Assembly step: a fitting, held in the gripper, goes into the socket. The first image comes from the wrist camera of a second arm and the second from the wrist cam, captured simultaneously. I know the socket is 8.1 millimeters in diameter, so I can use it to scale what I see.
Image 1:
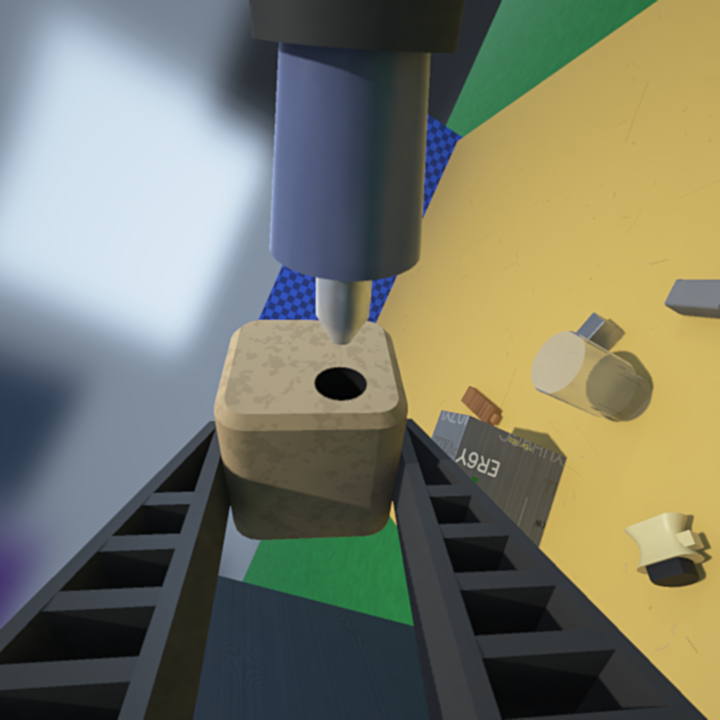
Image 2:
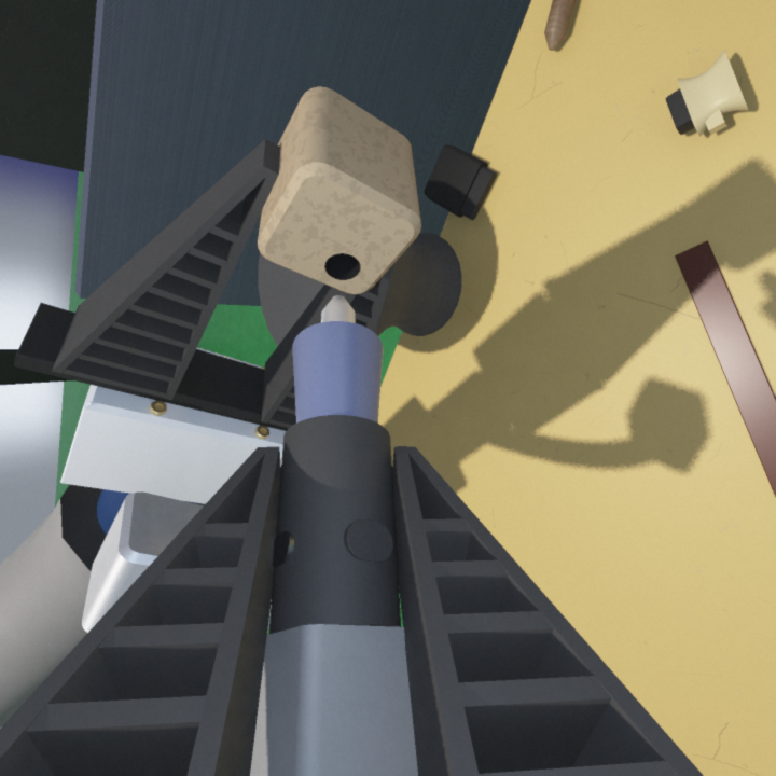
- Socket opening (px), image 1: [340, 383]
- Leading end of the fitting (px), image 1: [341, 339]
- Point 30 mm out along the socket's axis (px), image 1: [350, 180]
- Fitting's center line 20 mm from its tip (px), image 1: [348, 193]
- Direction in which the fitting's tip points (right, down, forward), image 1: [-0.06, 0.80, 0.60]
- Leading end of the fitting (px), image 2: [338, 299]
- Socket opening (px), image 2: [342, 267]
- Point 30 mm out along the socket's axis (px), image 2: [342, 378]
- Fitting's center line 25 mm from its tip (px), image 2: [337, 398]
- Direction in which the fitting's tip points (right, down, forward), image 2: [-0.04, -0.84, 0.54]
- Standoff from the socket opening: 9 mm
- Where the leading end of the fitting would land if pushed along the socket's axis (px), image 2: [338, 270]
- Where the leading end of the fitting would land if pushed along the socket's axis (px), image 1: [339, 388]
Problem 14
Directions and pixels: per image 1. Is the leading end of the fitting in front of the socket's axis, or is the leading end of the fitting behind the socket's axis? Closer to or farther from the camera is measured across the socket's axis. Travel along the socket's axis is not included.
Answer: In front
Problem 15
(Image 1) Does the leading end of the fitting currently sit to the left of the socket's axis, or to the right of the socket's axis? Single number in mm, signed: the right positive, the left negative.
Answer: 0
